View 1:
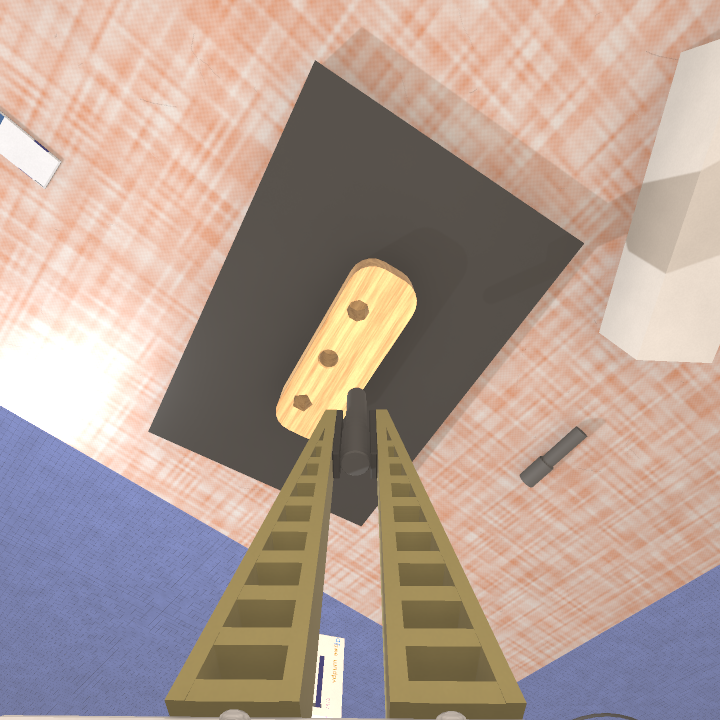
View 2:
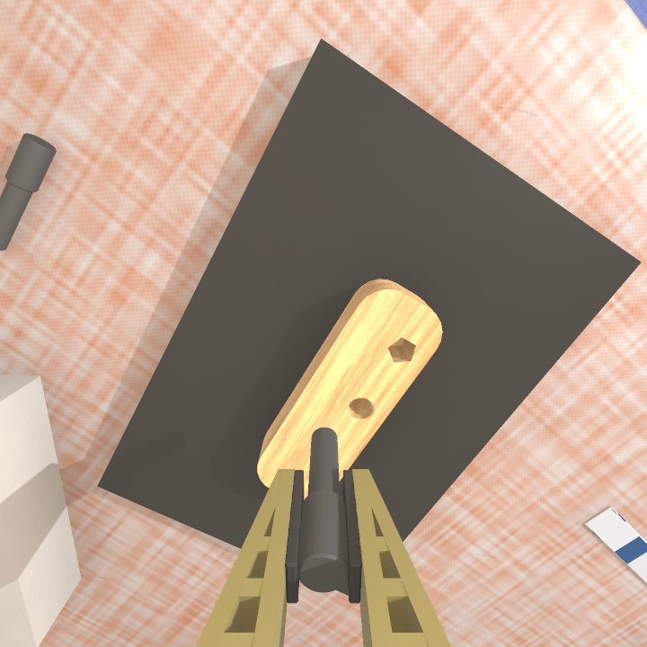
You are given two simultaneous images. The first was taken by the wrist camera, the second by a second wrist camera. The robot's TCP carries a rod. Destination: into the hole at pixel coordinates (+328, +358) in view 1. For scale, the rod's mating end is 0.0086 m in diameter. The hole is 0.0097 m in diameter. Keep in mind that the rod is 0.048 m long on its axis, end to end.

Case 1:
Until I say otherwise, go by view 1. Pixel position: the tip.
(356, 395)
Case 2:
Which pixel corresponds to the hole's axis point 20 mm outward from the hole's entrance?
(325, 376)
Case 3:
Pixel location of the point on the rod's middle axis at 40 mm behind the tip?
(355, 449)
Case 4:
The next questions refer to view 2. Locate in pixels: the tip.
(324, 438)
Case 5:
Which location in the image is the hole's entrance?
(360, 409)
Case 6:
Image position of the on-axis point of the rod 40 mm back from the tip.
(323, 541)
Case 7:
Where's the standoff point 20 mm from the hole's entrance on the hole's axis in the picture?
(365, 439)
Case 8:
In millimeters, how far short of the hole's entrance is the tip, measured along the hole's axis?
27.6 mm
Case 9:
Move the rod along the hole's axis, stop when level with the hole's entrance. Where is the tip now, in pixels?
(324, 396)
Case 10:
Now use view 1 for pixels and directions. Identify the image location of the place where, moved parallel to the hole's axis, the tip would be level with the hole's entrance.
(357, 369)
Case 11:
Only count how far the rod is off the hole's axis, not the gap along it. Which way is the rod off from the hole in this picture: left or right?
right
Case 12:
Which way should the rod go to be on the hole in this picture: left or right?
left
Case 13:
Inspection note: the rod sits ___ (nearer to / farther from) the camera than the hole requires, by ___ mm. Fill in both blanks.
Farther from, 4.0 mm
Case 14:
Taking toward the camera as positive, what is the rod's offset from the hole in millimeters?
-4.0 mm
